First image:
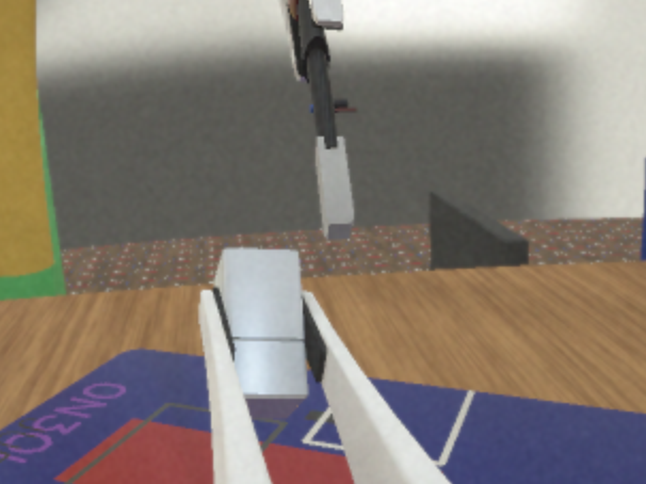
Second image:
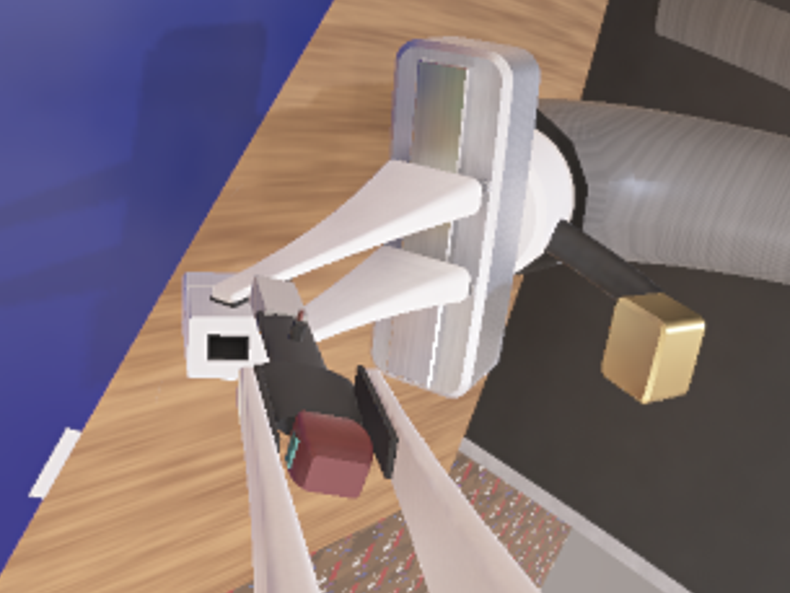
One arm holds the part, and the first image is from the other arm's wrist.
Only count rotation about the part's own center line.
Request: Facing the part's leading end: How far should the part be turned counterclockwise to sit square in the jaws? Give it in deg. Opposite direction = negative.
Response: -10.3
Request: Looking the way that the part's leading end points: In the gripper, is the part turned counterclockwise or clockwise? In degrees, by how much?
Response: 10.3° clockwise
